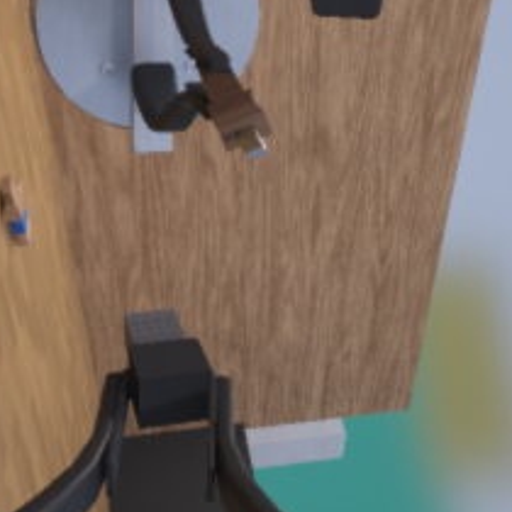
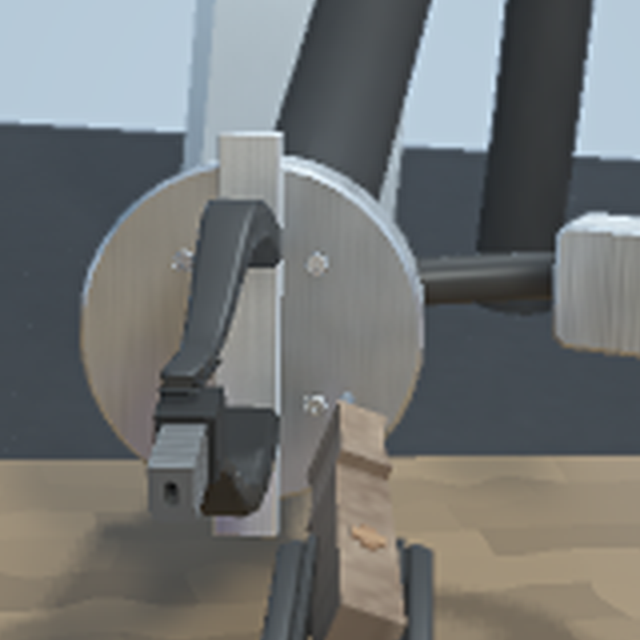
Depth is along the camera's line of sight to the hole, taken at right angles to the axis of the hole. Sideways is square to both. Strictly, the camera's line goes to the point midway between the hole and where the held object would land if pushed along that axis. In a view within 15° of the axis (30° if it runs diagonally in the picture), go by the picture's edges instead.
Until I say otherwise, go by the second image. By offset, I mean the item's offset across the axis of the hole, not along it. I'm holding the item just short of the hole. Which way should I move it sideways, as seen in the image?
Left.
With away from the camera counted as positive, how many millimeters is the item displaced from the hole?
-32.8 mm
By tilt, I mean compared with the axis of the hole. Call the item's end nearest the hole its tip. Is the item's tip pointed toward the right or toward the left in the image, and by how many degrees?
Toward the left, 3.8°
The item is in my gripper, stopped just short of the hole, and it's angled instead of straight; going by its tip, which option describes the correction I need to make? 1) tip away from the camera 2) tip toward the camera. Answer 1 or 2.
2
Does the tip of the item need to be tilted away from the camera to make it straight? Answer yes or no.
no
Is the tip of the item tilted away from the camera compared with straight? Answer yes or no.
yes
